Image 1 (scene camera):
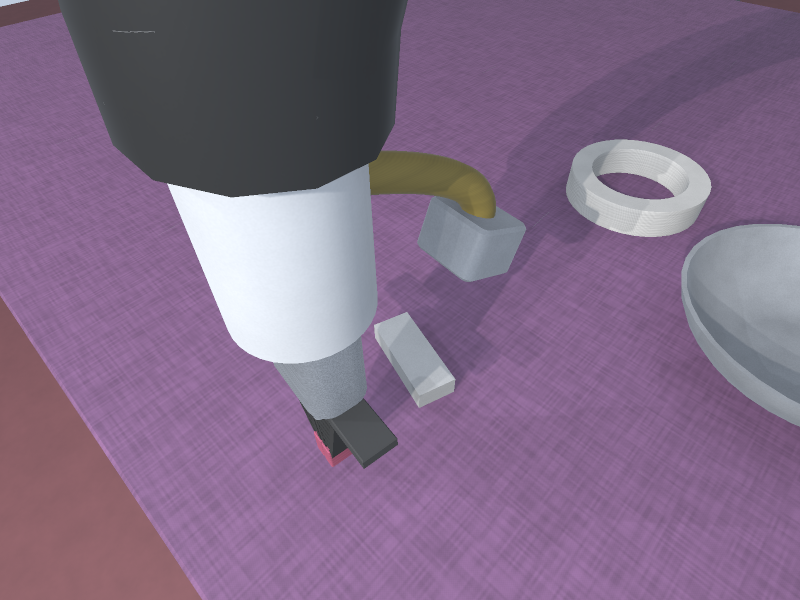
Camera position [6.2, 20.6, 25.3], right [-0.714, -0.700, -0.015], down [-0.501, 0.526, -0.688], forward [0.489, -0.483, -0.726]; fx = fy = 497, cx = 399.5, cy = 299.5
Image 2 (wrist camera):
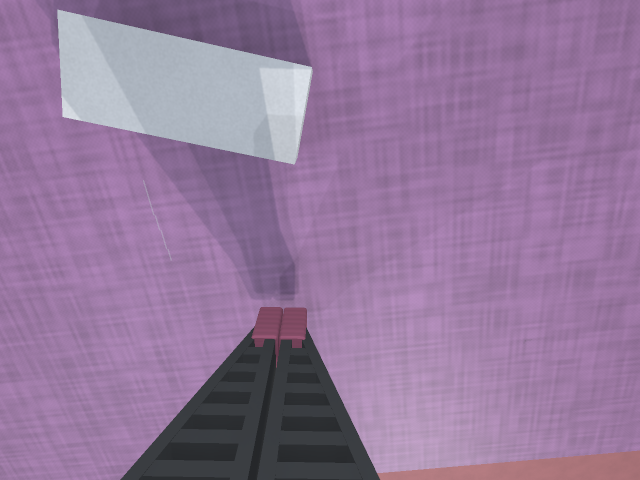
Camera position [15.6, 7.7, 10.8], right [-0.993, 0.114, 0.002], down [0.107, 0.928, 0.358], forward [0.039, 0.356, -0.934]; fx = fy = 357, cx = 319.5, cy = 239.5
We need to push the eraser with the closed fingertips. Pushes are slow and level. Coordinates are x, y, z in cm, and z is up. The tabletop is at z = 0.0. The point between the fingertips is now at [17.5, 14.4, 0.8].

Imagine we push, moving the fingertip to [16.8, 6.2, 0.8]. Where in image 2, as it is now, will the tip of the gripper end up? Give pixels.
[263, 44]

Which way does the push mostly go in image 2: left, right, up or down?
up

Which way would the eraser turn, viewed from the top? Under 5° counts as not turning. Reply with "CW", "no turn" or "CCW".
CCW

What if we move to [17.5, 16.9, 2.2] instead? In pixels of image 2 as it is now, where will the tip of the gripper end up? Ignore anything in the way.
[291, 415]

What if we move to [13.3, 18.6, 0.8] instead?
[415, 410]

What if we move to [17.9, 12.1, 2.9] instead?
[247, 298]
